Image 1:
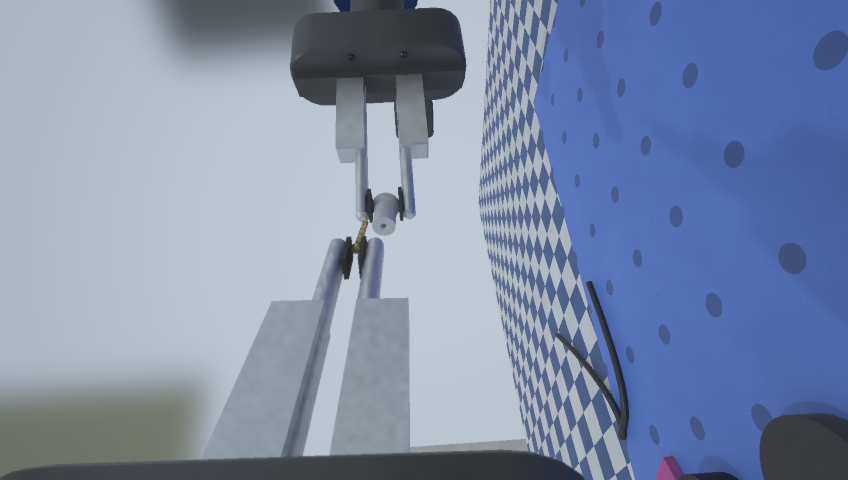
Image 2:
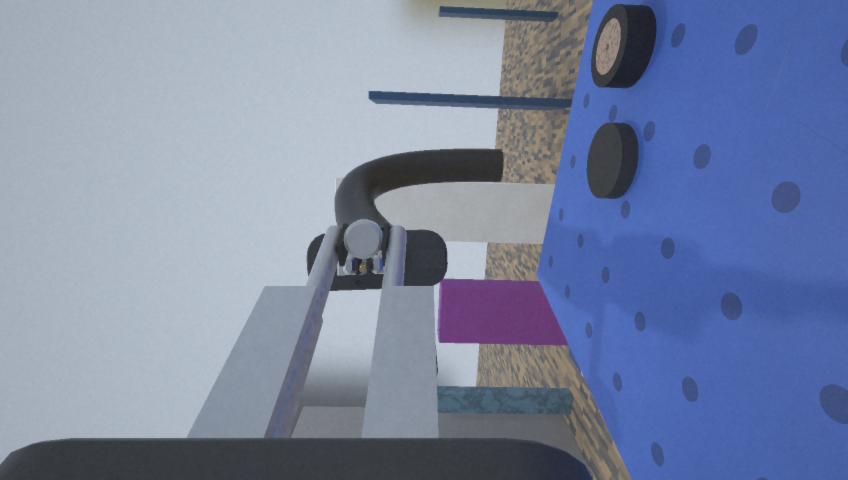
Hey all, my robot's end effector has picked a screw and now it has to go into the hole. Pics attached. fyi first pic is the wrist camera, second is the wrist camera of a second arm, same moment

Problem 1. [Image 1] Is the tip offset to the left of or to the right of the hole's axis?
left
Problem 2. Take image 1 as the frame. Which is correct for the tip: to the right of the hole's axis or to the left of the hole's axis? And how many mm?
9.6 mm left
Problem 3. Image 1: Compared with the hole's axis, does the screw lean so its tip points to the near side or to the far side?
far side
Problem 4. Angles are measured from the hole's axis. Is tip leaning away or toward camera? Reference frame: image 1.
away
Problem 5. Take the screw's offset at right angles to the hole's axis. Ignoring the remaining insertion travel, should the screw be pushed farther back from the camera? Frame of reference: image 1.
Yes.
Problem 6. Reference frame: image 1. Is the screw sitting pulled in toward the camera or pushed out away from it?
Pulled in toward the camera, 19.7 mm.
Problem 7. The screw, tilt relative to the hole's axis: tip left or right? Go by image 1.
right
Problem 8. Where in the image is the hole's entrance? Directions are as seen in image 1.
(383, 226)
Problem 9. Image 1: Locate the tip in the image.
(365, 222)
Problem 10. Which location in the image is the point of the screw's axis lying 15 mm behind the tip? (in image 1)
(359, 239)
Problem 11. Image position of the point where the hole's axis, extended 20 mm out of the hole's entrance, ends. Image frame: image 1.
(381, 249)
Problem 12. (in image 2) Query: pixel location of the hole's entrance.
(367, 234)
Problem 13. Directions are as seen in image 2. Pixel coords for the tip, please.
(362, 269)
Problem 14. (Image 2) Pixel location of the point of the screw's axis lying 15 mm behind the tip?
(363, 267)
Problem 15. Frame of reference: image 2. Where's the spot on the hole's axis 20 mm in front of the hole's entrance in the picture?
(370, 230)
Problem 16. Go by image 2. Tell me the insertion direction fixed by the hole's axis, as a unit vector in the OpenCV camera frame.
[0.06, 0.11, -0.99]
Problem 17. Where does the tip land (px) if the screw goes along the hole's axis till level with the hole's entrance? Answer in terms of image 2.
(357, 279)
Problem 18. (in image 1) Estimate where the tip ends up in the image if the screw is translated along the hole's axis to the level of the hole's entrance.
(370, 194)
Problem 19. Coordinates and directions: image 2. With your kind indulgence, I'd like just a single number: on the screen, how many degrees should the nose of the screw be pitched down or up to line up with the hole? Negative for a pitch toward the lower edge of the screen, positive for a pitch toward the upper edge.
-6°
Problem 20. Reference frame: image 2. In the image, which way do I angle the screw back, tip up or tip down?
Tip down
